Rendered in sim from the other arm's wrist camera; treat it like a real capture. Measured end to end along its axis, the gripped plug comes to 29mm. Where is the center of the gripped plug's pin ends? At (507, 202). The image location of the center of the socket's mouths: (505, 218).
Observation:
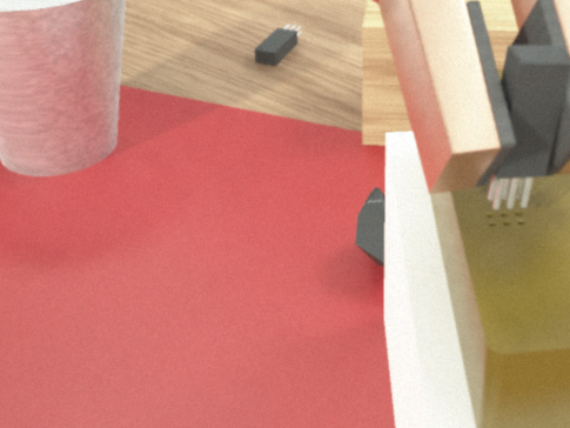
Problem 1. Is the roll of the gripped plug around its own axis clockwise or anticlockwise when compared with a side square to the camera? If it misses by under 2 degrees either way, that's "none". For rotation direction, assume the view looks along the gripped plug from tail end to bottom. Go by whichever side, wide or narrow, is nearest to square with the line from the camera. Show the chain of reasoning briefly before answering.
Across its bottom, its midline runs from (491, 203) to (522, 201)
Square to the camera, that would run from (490, 199) to (523, 206)
So it's rolled about 27° anticlockwise
Final answer: Anticlockwise

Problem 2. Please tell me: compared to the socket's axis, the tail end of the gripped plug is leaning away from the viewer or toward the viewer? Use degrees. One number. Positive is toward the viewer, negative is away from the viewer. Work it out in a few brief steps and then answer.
Bottom at (507, 202)
20 mm back along its center line: (529, 100)
If it were straight, that would be at (515, 100)
The difference has a component of 1.4 px away from the viewer
At about 3.03 px/mm, that's 1.4 / 3.03 = 0.5 mm
Its tail end leans asin(0.5 / 20) = 1° that way, so its bottom points toward the viewer
Final answer: -1

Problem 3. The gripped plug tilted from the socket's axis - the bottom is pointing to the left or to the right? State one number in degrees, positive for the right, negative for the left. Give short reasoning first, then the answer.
Bottom at (507, 202)
20 mm back along its center line: (529, 100)
If it were straight, that would be at (515, 100)
The difference has a component of 14.0 px to the right
At about 6.21 px/mm, that's 14.0 / 6.21 = 2.3 mm
Its tail end leans asin(2.3 / 20) = 7° that way, so its bottom points to the left
Final answer: -7

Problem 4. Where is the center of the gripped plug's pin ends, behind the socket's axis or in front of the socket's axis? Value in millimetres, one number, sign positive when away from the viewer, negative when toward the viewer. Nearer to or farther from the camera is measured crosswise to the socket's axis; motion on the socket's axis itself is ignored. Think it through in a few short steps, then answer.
Bottom at (507, 202), socket at (505, 218)
Gap along the axis ≈ 4.5 mm
Pushed straight in, it lands at (505, 224)
Its miss has a component of 5.6 px toward the viewer
Scale that way ≈ 3.48 px/mm
Offset = 5.6 / 3.48 = 1.6 mm
Final answer: -1.6

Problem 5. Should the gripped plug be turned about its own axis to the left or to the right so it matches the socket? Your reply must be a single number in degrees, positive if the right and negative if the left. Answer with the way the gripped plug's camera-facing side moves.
-9

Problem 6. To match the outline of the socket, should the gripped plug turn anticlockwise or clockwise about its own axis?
Clockwise
